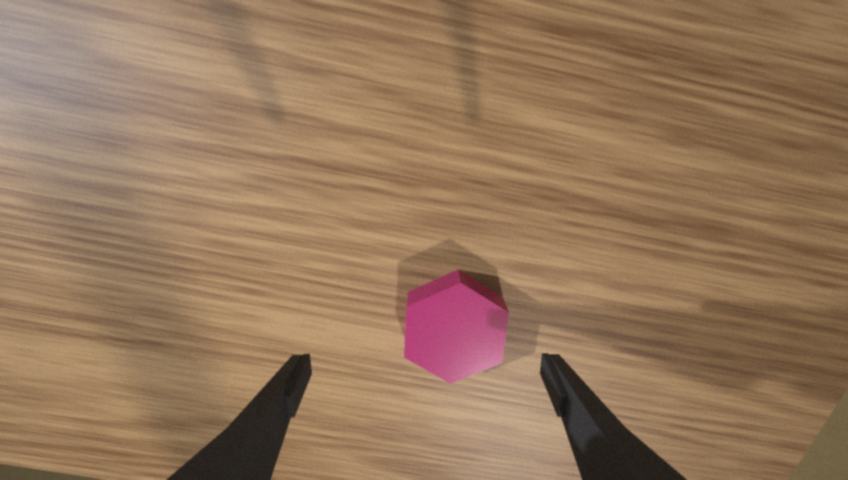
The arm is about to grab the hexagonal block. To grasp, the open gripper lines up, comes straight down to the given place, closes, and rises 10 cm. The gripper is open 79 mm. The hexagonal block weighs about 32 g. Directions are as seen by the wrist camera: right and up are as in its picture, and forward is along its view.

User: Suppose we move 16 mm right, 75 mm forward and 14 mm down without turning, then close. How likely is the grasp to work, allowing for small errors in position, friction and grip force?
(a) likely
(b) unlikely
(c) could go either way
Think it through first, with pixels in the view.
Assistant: Open fingertips: (379, 346) and (530, 346)
Their height above the table: 7 mm
Way in: clear.
The fingers overlap it by 9 mm from their tips.
Width at the pads: 49 mm
Once gripped, the pads press on it head-on.
Weight: about 32 g
Center of mass: (454, 327), 12 mm horizontally from the middle of where it's gripped
The pads can hold that.
Answer: a

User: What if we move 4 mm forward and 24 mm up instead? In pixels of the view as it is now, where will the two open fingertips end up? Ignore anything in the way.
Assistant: (314, 293) and (536, 292)

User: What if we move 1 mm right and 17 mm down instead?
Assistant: (313, 411) and (542, 410)

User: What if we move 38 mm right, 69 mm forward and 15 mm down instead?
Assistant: (421, 352) and (577, 352)

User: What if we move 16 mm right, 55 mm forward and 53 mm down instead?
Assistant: (376, 441) and (542, 441)

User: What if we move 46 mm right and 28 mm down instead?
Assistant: (444, 444) and (673, 444)

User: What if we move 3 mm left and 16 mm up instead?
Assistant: (303, 316) and (532, 316)

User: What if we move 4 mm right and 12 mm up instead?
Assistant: (323, 327) and (552, 327)
